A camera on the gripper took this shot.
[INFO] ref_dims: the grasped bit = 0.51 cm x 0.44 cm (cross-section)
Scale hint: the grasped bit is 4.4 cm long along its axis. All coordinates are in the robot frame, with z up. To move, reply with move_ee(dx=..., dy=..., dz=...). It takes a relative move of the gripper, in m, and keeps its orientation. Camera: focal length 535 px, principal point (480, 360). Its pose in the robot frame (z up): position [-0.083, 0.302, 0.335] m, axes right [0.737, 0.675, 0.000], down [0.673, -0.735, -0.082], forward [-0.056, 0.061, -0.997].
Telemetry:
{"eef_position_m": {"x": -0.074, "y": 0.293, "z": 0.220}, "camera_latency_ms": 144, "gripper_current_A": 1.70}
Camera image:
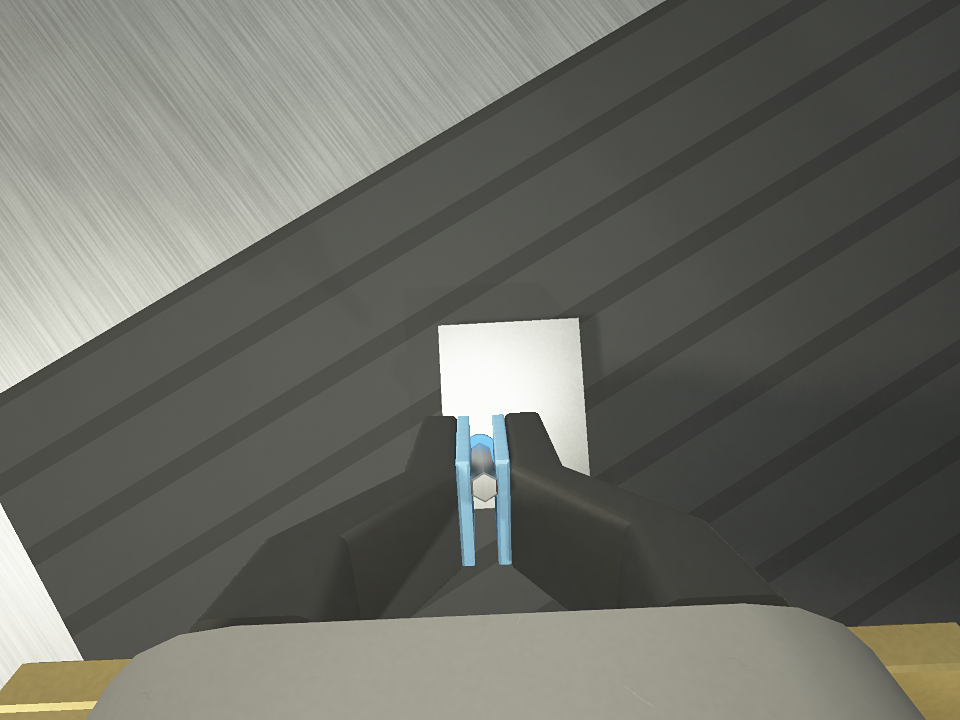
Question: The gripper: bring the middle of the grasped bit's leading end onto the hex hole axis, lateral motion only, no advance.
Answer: move_ee(dx=0.000, dy=-0.001, dz=0.000)
